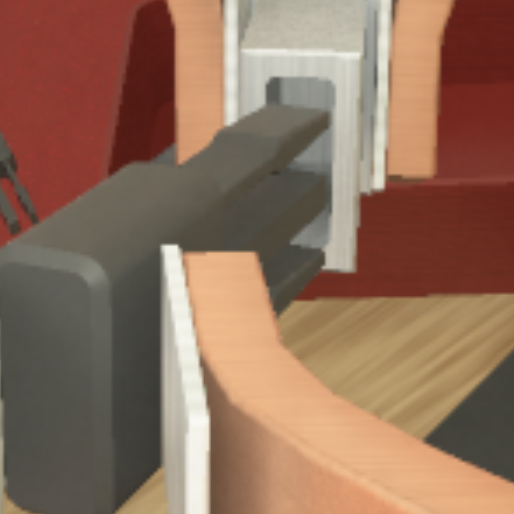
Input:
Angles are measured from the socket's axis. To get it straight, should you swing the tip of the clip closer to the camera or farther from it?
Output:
farther
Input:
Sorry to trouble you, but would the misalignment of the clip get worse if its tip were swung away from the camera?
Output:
No
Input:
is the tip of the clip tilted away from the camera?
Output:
no
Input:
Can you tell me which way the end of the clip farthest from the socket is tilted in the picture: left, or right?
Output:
Left
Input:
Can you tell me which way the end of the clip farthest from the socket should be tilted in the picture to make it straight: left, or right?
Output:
Right
